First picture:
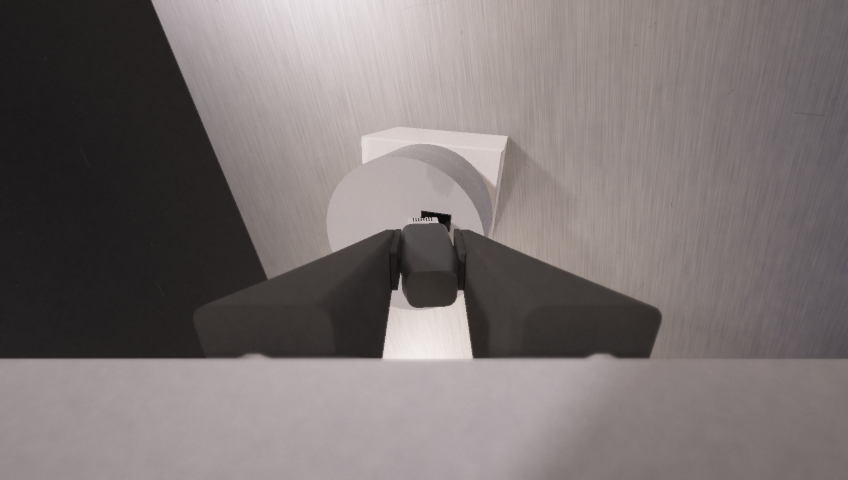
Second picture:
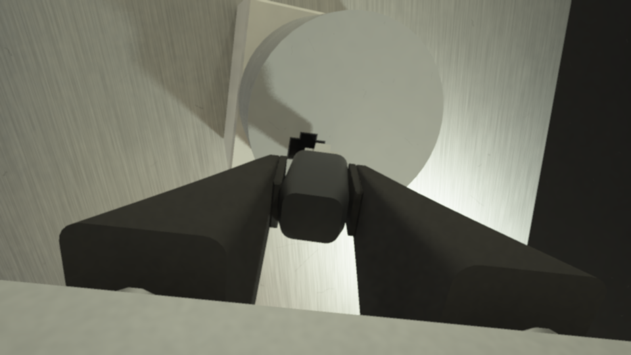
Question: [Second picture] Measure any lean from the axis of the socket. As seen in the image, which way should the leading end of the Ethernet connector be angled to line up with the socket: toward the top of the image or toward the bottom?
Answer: top
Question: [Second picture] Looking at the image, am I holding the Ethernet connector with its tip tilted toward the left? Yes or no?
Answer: No
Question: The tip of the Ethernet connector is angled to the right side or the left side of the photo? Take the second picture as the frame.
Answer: It is angled to the right side.
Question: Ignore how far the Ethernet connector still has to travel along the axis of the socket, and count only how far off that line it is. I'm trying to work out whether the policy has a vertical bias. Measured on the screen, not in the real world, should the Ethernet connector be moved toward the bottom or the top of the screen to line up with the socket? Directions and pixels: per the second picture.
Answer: Top
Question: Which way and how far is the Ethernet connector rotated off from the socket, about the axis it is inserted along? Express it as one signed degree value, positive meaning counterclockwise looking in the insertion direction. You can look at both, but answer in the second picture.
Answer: +4°
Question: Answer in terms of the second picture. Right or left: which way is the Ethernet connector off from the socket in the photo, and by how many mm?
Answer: Right, 3.4 mm
